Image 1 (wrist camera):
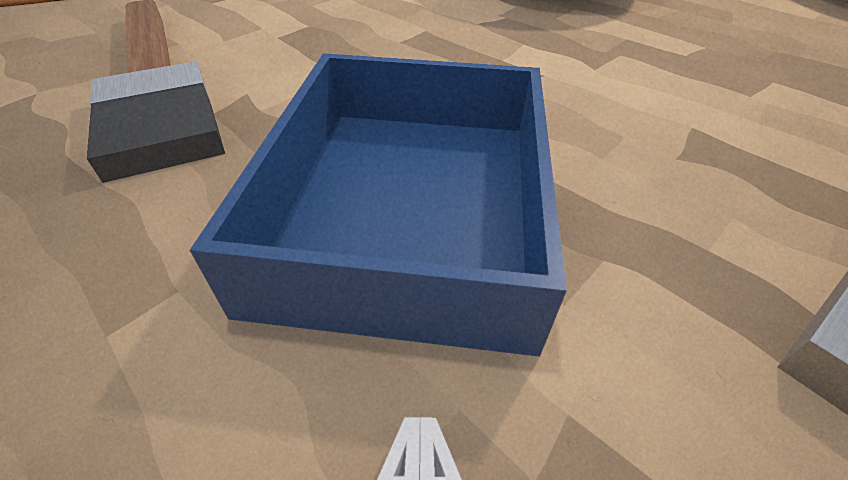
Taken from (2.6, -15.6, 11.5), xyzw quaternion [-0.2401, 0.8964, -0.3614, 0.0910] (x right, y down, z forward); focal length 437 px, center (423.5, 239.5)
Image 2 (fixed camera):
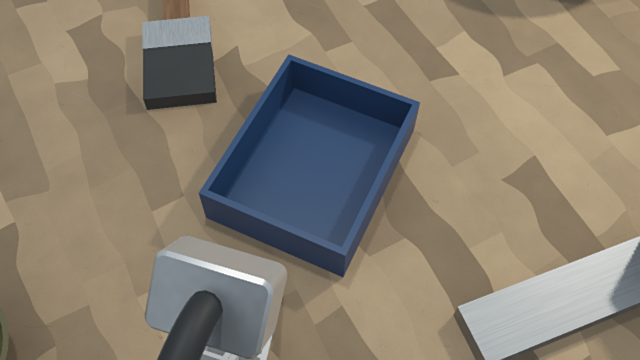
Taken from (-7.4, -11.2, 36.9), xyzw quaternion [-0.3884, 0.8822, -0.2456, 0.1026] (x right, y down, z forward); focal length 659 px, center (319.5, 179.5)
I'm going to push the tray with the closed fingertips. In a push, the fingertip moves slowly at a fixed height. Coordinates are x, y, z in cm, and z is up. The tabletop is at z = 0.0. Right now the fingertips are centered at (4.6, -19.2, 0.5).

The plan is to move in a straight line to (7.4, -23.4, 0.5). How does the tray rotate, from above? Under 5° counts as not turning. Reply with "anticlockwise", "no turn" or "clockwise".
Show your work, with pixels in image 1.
The push goes from (420, 427) to (411, 269).
In image 1, it goes mostly up.
The center of mass is at (409, 184). Projected to the push's height, it's at (409, 195).
The push's line passes through the center of mass.
Pushing up, through the center of mass, slides it with almost no turn.
Answer: no turn
